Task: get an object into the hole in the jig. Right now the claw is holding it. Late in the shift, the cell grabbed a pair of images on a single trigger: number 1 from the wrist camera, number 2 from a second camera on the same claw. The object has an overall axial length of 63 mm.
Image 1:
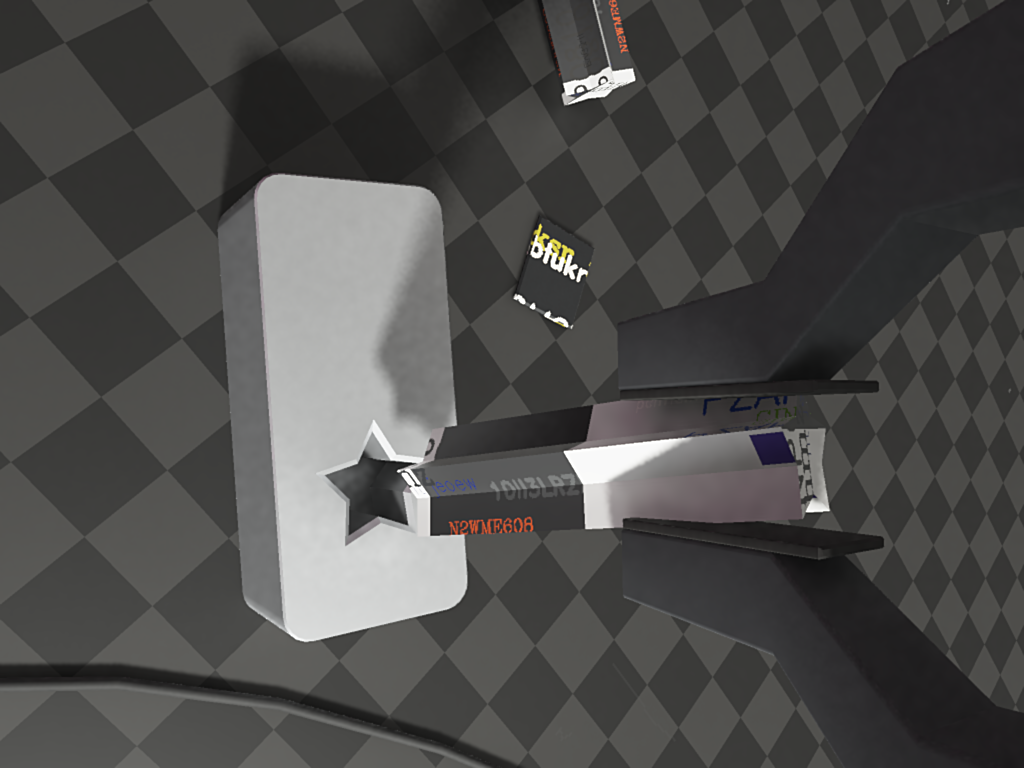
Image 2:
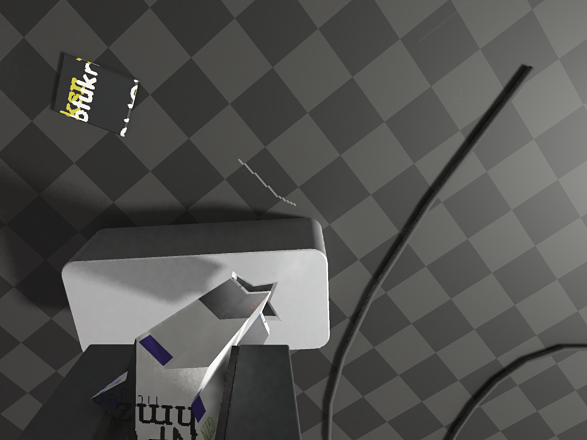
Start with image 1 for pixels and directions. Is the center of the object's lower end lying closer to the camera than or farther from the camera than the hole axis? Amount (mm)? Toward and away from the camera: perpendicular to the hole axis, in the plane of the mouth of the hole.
Farther, 5.2 mm
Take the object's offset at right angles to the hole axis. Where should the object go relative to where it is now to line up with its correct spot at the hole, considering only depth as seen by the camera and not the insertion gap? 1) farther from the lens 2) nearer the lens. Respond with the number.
2
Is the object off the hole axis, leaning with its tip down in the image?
Yes
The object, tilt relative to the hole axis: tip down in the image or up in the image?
Down
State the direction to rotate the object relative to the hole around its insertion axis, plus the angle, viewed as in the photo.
counterclockwise, 4°
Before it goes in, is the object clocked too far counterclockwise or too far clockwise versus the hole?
clockwise
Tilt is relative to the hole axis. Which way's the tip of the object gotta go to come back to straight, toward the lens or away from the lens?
Away
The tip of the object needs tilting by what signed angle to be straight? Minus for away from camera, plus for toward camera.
-19°
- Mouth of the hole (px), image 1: (378, 486)
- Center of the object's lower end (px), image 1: (437, 486)
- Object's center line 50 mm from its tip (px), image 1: (712, 460)
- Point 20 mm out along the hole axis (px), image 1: (429, 494)
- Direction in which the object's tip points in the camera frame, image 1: [-0.80, 0.14, 0.58]
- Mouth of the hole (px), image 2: (248, 303)
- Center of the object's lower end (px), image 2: (242, 310)
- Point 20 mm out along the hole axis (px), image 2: (242, 342)
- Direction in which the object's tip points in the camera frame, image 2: [0.09, -0.03, 1.00]
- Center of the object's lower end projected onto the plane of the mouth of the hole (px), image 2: (246, 287)
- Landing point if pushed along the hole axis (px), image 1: (405, 482)
